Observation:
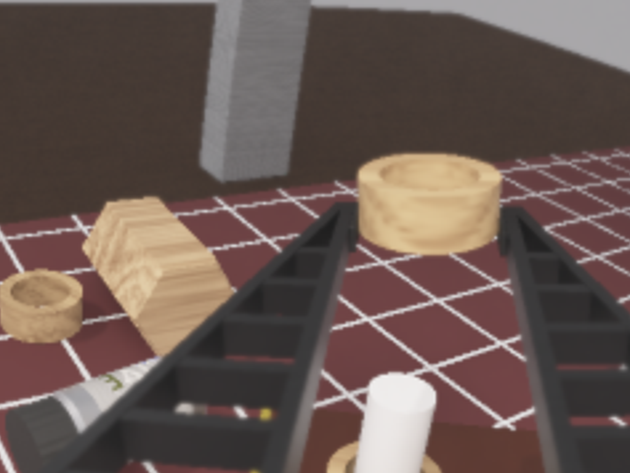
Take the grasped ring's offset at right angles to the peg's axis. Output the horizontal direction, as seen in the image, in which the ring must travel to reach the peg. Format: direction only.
right

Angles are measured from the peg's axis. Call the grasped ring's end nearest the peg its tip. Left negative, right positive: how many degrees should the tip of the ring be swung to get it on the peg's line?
-9°
